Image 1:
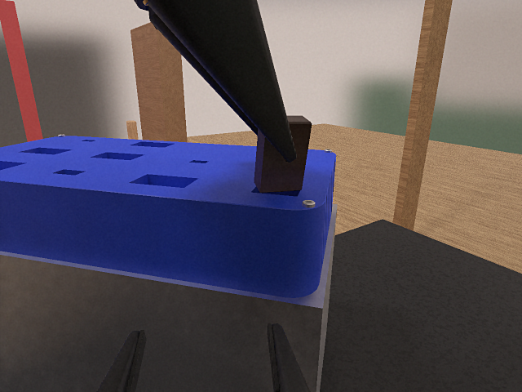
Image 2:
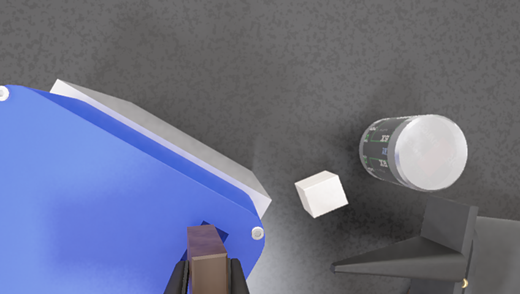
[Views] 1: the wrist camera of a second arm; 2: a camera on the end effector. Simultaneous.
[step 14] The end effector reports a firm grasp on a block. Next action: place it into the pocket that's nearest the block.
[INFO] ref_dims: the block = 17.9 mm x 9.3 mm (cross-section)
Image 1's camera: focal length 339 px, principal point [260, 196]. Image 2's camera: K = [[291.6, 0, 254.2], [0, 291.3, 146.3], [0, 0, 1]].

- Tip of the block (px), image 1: [277, 187]
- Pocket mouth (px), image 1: [276, 190]
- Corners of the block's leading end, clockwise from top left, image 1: [255, 183], [292, 181], [299, 190], [260, 193]
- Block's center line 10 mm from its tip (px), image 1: [280, 165]
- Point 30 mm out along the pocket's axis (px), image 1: [278, 116]
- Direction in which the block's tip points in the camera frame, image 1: [-0.08, 0.88, 0.47]
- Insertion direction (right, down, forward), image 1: [-0.01, 0.94, 0.33]
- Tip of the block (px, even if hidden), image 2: [200, 250]
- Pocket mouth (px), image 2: [202, 250]
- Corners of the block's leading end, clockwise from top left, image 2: [188, 227], [211, 225], [212, 271], [189, 274]
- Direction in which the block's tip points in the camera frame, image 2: [-0.27, -0.02, 0.96]
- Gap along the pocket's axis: 0.0011 m
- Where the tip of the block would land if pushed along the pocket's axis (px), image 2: [200, 248]
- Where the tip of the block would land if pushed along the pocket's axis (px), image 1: [277, 189]

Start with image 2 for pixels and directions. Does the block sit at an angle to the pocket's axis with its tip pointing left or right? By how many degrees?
Left, 9.2 degrees

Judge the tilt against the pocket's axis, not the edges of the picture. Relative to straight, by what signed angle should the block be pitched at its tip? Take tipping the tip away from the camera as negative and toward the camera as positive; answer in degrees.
+3.7°

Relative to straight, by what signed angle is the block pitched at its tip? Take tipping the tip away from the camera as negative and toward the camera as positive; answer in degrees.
-3.7°

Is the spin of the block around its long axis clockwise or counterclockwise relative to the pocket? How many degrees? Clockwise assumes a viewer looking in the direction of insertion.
Counterclockwise, 31.1 degrees

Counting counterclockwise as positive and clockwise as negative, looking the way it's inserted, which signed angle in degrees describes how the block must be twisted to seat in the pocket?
-31.1°

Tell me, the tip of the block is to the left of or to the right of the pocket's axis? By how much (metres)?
Left, 0.0008 m

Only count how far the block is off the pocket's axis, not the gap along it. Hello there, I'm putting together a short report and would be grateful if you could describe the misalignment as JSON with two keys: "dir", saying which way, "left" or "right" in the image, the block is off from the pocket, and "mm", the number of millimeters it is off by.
{"dir": "left", "mm": 0.8}

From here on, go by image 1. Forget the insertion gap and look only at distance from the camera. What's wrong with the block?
Too far from the camera.
